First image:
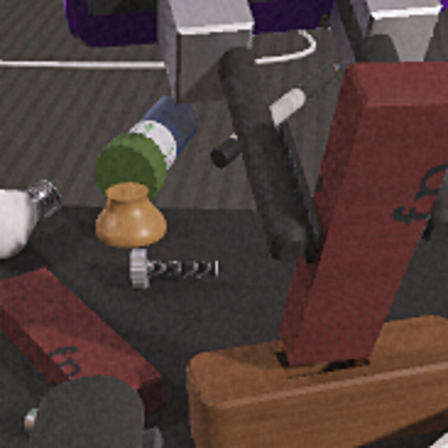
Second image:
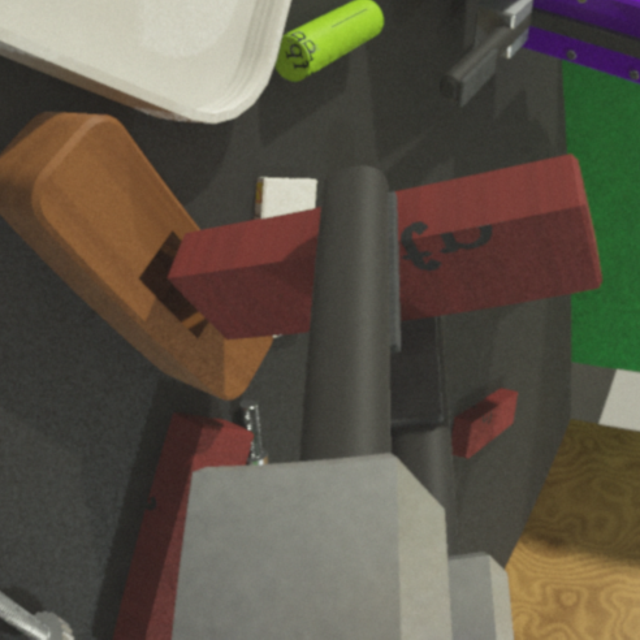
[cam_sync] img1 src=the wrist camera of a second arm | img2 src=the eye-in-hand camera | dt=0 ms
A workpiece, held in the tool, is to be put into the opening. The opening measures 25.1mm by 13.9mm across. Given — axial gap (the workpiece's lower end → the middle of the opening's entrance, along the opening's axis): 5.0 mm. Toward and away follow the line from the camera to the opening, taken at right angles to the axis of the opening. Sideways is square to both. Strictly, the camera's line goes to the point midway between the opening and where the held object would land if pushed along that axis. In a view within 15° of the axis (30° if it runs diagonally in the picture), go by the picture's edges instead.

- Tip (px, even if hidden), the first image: [323, 345]
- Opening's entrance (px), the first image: [322, 358]
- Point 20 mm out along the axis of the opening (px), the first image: [325, 297]
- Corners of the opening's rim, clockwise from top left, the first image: [274, 352], [354, 339], [371, 364], [288, 379]
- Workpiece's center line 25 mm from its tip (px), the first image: [343, 285]
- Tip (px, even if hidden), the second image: [202, 288]
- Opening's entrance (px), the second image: [185, 287]
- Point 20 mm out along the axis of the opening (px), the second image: [247, 306]
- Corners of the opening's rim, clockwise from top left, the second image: [172, 229], [226, 293], [197, 339], [138, 278]
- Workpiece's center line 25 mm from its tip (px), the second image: [297, 275]
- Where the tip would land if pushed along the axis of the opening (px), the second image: [188, 284]
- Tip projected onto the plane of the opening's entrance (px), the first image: [322, 360]

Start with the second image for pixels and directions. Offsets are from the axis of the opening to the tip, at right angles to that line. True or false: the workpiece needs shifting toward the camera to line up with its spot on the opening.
True

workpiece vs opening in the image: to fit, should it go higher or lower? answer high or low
low

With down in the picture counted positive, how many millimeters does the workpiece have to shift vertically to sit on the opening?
1 mm

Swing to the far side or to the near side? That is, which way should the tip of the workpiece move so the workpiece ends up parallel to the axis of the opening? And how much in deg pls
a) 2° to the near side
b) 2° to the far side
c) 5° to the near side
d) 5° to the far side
d

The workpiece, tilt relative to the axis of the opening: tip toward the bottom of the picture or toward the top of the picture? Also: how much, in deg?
19° down

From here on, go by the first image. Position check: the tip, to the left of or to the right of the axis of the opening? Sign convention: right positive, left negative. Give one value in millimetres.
0
